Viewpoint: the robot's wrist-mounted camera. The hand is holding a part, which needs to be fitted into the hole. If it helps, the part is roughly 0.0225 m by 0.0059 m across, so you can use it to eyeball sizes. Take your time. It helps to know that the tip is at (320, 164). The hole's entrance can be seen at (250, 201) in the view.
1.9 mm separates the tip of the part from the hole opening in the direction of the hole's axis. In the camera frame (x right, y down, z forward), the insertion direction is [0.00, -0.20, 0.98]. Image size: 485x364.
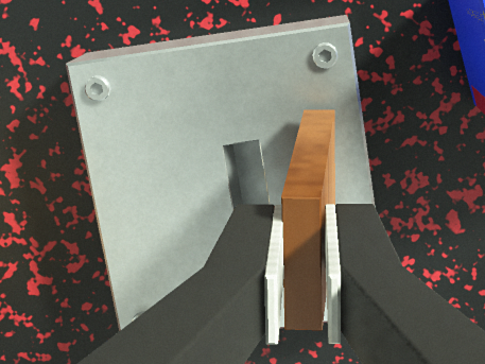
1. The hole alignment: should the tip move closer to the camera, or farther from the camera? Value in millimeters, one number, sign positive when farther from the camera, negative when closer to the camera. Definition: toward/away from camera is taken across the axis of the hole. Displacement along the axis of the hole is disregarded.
9.5
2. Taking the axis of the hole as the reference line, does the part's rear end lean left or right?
Left
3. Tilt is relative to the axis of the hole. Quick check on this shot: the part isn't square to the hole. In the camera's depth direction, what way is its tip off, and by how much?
Toward the camera, 8°
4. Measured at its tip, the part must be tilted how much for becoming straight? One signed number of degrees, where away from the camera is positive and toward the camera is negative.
+8°
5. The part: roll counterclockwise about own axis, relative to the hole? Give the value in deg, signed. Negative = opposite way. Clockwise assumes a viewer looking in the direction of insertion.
-8
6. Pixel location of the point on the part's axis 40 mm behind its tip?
(302, 265)
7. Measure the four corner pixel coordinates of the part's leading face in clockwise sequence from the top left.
(304, 109), (334, 109), (335, 217), (305, 217)
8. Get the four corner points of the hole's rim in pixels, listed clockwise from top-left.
(222, 145), (258, 140), (277, 255), (242, 260)
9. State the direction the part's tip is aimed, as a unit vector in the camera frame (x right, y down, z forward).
[0.08, -0.33, 0.94]
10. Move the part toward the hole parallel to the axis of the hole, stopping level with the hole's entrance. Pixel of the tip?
(319, 162)
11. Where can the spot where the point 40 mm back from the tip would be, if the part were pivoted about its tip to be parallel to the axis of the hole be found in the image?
(322, 231)
